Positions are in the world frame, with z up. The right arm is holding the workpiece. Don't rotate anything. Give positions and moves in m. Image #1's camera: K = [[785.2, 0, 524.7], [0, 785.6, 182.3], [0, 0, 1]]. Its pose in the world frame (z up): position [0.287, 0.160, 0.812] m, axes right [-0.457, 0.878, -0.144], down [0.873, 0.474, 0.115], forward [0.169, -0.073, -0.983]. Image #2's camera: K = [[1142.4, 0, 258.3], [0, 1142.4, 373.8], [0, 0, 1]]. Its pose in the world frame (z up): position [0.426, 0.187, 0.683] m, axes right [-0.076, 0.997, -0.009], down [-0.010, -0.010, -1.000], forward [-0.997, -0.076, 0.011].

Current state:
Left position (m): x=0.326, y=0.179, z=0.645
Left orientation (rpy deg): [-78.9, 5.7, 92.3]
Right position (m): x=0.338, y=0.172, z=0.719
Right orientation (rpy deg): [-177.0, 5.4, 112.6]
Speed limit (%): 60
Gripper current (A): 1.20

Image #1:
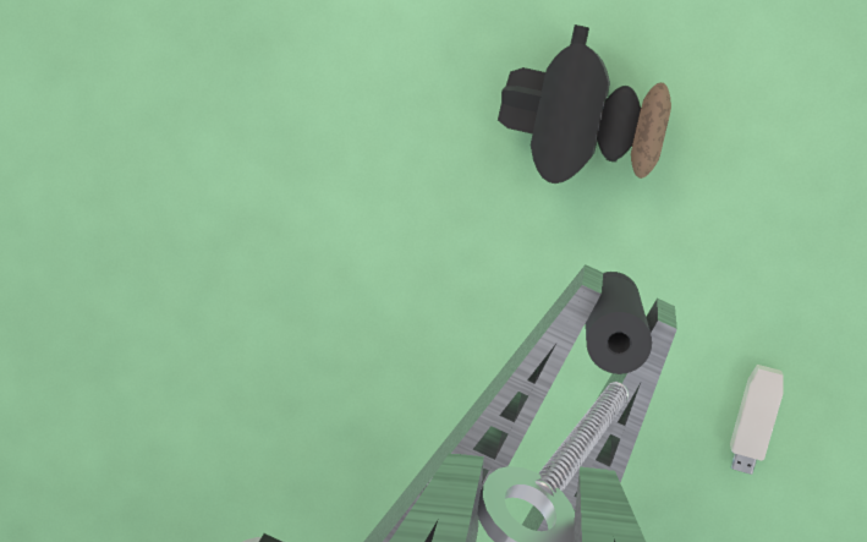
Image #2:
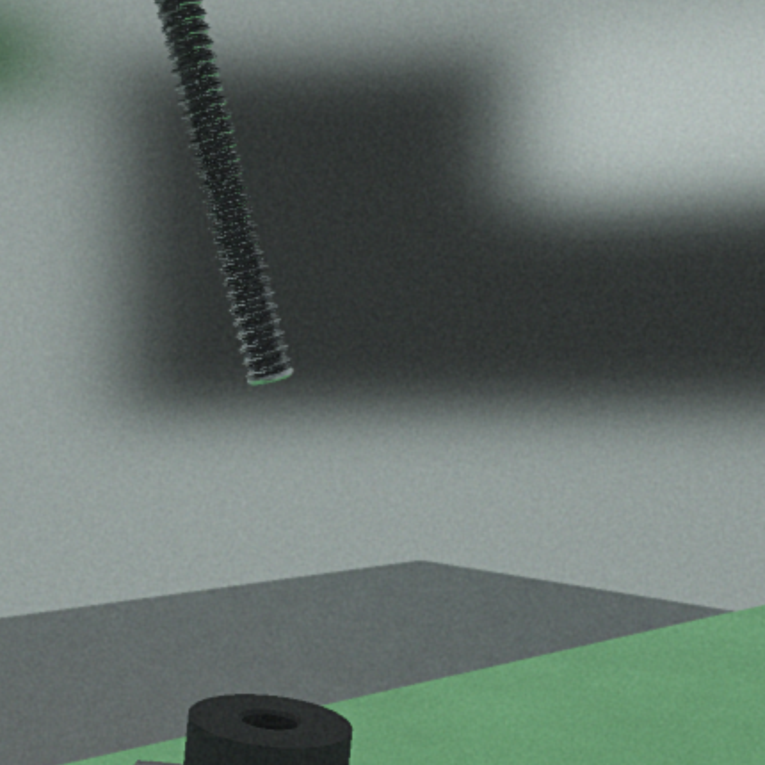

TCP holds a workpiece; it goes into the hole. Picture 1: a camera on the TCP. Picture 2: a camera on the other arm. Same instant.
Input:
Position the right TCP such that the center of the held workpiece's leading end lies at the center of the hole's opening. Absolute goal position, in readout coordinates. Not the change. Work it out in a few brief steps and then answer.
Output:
Now at x=0.338, y=0.172, z=0.719
Move by x=0.001, y=0.000, z=-0.028
x: 0.338 + 0.001 = 0.339
y: 0.172 + 0.000 = 0.172
z: 0.719 - 0.028 = 0.691
Final answer: x=0.339, y=0.172, z=0.691
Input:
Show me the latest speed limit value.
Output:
60%
